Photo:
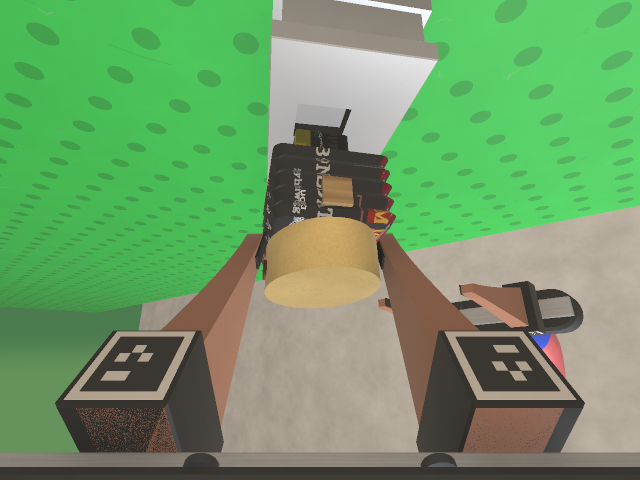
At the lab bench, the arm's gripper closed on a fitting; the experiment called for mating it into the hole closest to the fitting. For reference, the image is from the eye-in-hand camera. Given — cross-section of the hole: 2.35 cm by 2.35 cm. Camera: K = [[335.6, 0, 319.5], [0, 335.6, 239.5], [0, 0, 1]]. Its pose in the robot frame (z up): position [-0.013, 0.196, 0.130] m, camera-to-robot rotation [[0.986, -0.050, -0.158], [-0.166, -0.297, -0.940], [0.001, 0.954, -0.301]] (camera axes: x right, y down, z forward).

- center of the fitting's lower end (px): (316,148)
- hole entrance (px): (320,123)
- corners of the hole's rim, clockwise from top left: (297,103), (351,109), (339,140), (293,136)
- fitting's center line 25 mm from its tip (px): (317,193)
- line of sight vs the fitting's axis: 51°
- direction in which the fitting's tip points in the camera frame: [-0.03, -0.91, 0.41]
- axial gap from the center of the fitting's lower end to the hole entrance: 10 mm
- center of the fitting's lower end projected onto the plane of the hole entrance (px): (316,130)
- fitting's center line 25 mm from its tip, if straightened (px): (316,196)
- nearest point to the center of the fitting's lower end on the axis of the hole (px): (320,141)
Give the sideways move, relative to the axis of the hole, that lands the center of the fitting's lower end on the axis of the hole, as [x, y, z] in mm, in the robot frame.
[2.8, 4.9, 0.0]
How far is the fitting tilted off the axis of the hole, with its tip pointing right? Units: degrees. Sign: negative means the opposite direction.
-2
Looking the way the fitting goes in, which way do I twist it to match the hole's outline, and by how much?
Counterclockwise, 4°
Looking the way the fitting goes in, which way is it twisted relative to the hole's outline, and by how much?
Clockwise, 4°
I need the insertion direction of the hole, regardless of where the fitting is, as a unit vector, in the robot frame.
[0.00, 0.00, -1.00]
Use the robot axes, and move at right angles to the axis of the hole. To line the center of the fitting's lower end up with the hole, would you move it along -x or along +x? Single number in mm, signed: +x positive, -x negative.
3
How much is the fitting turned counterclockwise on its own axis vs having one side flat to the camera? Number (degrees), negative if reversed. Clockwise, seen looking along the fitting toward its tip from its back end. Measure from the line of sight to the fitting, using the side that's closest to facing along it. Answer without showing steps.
-14
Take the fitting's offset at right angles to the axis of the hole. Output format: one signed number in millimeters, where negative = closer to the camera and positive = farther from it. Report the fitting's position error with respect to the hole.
5
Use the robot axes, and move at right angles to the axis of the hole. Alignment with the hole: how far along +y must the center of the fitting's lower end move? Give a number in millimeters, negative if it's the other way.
5
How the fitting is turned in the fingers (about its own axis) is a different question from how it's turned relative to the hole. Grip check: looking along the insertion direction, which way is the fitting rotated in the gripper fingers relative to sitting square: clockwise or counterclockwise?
Clockwise
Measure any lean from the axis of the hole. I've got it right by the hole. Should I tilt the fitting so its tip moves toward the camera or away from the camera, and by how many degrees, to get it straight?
Tip toward the camera, 6°
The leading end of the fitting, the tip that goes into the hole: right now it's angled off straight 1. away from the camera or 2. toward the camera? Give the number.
1
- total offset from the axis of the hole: 6 mm
